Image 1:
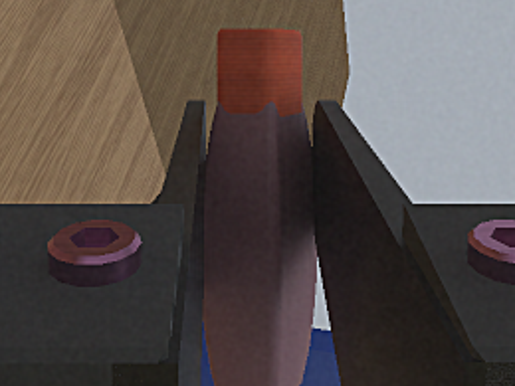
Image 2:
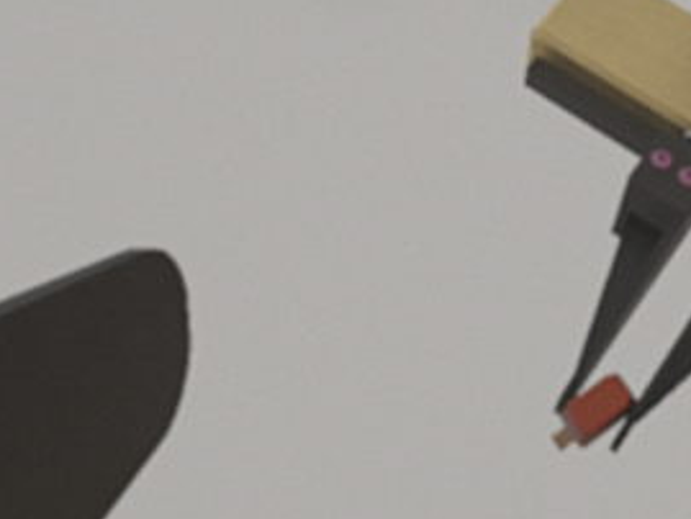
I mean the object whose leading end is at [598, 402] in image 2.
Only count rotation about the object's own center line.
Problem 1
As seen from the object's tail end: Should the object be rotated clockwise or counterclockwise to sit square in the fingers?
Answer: Clockwise
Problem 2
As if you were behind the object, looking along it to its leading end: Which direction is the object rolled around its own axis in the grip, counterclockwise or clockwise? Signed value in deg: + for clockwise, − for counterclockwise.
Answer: -20.9
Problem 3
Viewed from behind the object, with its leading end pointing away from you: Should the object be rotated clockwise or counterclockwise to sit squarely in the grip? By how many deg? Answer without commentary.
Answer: Clockwise, 20.9°
